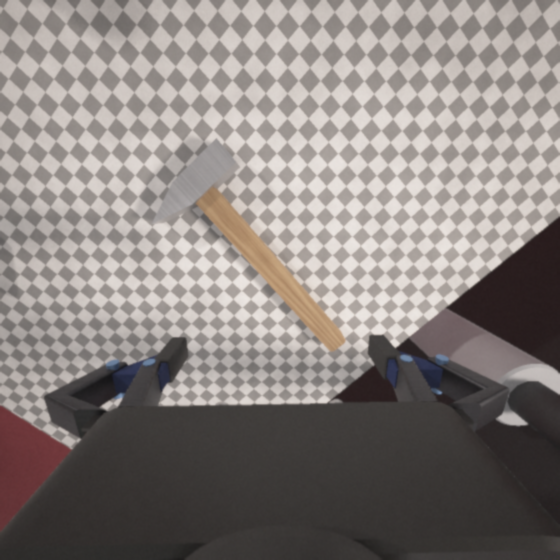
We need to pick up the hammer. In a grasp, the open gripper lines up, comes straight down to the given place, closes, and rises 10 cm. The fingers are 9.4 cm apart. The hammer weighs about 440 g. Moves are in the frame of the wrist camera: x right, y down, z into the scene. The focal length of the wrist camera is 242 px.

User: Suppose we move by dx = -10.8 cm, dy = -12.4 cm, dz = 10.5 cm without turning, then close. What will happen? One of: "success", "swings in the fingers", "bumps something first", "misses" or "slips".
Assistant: bumps something first
